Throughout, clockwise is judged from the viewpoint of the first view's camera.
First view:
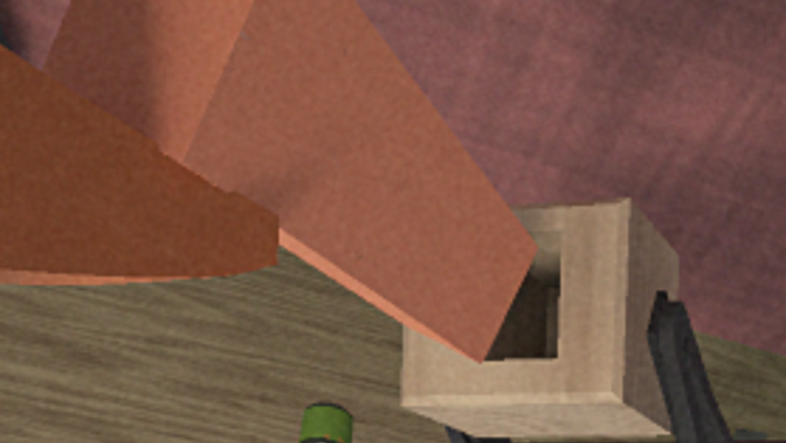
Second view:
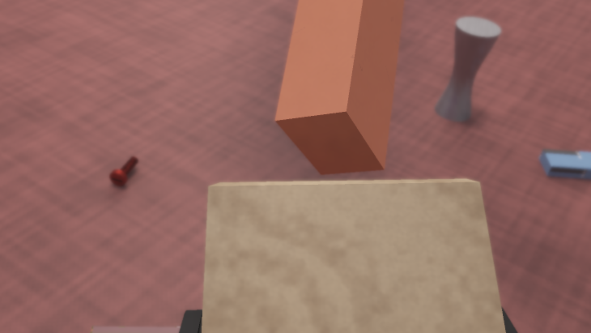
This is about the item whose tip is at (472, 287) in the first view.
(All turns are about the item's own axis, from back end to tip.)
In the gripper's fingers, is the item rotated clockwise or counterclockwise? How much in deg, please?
Clockwise, 25 degrees

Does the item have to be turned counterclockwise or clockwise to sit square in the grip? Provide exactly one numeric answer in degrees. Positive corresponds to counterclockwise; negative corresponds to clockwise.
25
